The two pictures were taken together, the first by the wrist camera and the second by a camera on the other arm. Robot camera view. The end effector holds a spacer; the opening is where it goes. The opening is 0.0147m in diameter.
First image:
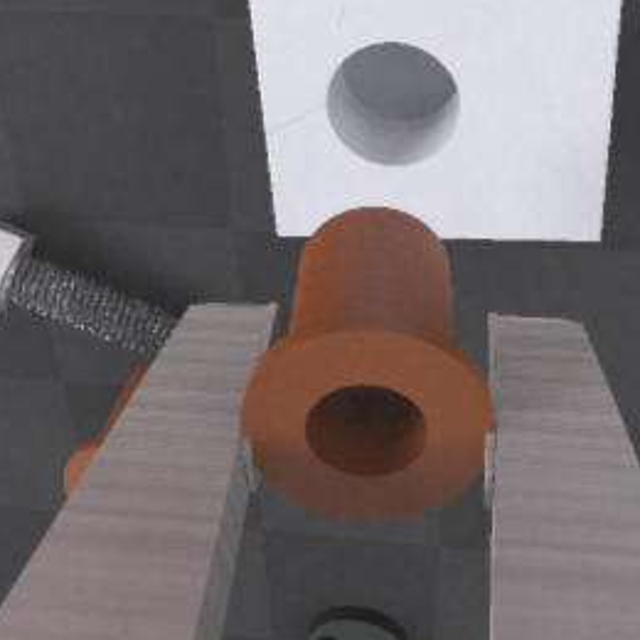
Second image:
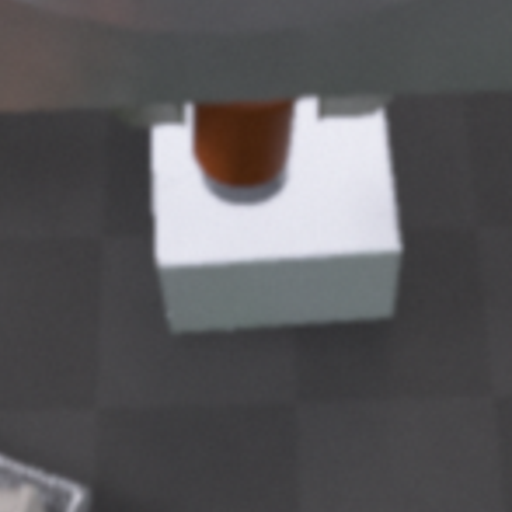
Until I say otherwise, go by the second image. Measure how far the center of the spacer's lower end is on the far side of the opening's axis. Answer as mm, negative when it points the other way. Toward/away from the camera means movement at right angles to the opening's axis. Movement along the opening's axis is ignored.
-9.0
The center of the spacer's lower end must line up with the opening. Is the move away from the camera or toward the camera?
away
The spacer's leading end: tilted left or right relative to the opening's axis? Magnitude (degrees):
left, 5°
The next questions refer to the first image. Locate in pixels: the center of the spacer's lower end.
[374, 271]
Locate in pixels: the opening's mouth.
[392, 106]
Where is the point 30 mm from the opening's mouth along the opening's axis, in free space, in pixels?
[358, 256]
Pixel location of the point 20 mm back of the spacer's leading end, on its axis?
[367, 411]
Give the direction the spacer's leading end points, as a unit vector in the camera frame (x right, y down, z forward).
[0.05, -0.52, 0.85]
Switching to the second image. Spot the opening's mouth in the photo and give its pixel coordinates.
[245, 167]
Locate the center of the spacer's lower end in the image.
[241, 146]
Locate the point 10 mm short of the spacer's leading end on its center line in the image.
[244, 104]
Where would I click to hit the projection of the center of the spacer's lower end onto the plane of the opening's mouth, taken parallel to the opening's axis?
[246, 215]
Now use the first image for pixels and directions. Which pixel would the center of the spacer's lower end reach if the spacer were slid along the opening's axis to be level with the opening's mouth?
[392, 178]
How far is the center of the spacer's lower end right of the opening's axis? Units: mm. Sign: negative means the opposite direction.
1.7
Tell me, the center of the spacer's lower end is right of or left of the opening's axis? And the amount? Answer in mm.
right, 1.7 mm
